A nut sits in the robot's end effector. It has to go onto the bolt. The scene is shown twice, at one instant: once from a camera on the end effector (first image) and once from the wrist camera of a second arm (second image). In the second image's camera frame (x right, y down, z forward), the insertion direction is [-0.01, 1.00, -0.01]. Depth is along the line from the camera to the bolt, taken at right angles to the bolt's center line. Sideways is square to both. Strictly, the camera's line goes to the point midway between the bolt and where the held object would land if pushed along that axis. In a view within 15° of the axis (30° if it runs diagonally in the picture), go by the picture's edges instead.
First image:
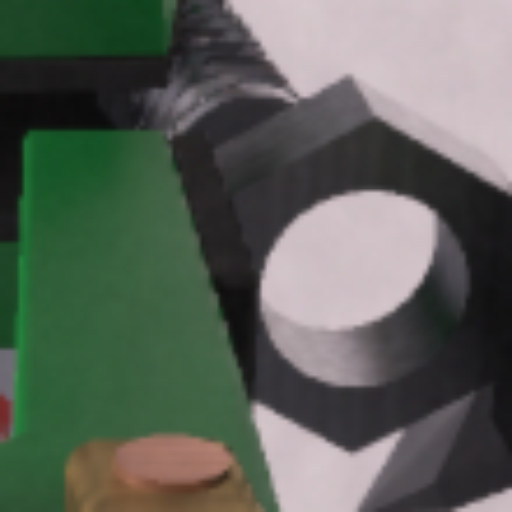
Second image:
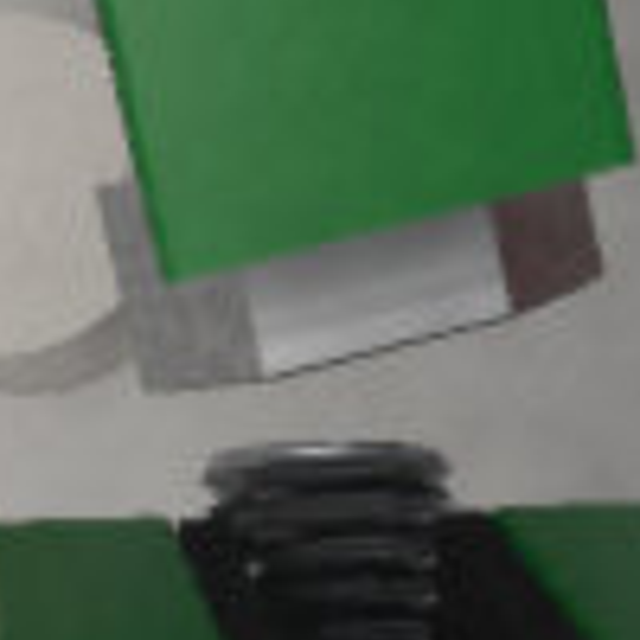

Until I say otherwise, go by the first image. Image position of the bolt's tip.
(242, 167)
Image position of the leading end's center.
(338, 238)
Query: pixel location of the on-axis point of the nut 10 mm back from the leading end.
(363, 289)
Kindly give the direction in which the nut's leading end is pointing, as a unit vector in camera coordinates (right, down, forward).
[-0.01, -0.40, 0.92]
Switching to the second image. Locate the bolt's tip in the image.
(325, 458)
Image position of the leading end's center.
(371, 338)
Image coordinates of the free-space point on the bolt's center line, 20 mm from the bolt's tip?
(329, 27)
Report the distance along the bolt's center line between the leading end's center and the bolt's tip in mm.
6.4 mm
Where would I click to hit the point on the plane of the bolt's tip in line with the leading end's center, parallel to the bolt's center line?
(370, 473)
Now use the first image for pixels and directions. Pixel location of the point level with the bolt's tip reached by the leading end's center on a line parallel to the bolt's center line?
(303, 189)
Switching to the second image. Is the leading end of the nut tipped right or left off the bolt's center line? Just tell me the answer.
right
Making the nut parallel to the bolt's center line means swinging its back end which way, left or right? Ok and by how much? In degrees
13 degrees right
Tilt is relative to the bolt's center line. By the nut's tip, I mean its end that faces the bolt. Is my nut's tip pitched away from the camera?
Yes.
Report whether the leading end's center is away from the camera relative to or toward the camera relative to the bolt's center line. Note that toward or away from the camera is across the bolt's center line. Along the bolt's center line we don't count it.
away
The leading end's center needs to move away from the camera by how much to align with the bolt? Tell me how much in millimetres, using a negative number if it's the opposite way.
-4.7
